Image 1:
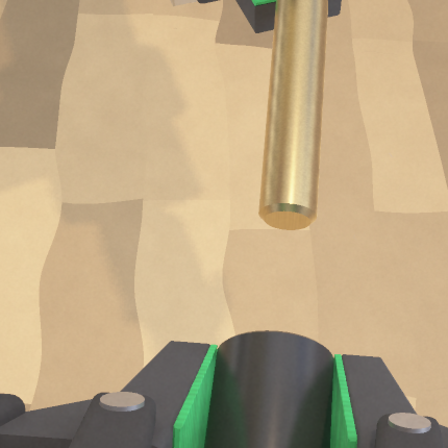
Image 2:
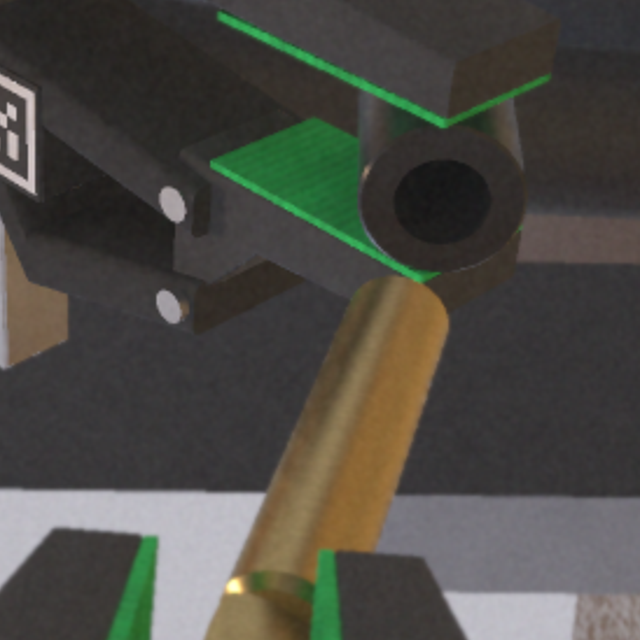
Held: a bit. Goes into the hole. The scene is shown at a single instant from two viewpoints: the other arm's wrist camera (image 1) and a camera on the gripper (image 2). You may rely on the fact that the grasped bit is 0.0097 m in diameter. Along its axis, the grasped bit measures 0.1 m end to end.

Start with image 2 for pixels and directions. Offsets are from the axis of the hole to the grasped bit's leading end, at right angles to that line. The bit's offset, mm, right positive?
-5 mm

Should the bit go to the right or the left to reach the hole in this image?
The right

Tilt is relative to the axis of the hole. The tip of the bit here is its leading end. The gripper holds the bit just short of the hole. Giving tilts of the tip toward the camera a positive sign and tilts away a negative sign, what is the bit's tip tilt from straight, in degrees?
-3°

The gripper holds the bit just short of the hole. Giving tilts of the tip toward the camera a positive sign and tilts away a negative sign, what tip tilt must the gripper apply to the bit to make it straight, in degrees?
+3°

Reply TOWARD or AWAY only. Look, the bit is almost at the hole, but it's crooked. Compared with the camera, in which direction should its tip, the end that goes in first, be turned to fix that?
TOWARD

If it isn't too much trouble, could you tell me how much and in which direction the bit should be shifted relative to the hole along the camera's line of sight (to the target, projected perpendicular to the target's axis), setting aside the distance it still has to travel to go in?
1 mm away from the camera

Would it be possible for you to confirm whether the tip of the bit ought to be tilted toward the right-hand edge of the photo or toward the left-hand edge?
It ought to be tilted toward the left-hand edge.
